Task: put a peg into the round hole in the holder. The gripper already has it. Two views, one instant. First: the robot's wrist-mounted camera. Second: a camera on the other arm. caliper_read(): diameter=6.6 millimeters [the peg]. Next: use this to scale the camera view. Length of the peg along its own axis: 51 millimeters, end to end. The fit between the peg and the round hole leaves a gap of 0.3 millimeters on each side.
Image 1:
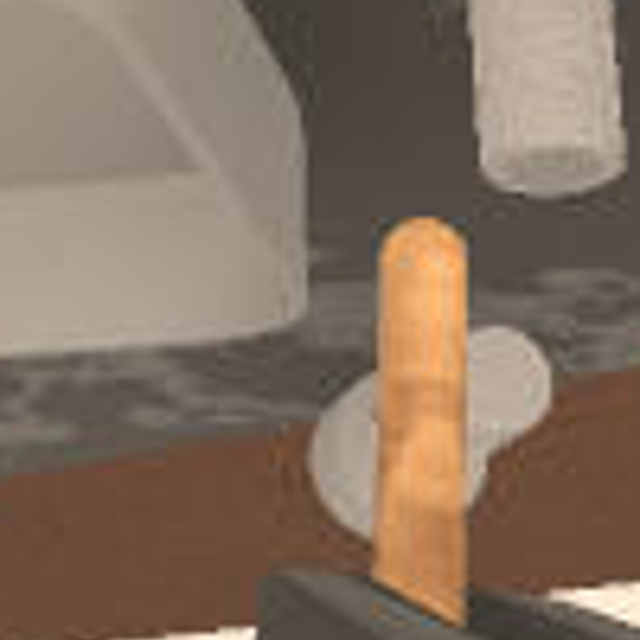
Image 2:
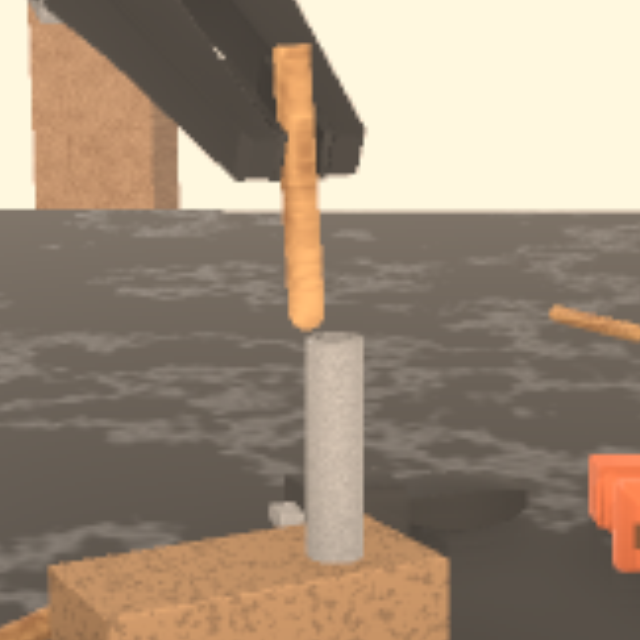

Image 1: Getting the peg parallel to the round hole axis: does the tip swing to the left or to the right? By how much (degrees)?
3.7 deg left

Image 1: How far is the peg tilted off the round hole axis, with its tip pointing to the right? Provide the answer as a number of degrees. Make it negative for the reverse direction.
3.7

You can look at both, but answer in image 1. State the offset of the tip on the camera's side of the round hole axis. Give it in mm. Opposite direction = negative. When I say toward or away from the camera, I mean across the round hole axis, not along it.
-1

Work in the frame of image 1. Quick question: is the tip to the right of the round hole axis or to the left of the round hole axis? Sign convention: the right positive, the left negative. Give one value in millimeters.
-10

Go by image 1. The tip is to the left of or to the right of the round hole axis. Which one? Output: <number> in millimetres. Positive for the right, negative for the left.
-10
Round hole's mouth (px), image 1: (552, 170)
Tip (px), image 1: (425, 221)
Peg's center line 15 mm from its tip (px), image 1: (421, 410)
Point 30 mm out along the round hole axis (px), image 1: (584, 564)
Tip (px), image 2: (307, 328)
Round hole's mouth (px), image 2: (334, 337)
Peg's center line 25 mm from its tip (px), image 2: (299, 194)
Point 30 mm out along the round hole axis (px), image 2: (333, 178)
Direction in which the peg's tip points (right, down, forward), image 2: [0.08, 0.97, 0.22]
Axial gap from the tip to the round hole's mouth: 3 mm
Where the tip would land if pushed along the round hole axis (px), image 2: (307, 346)
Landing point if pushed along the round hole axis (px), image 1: (422, 181)

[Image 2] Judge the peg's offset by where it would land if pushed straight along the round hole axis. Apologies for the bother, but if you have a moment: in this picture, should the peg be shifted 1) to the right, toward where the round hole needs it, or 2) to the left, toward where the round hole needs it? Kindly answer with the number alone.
1

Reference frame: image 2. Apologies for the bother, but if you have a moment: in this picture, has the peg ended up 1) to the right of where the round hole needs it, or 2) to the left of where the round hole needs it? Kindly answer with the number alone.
2
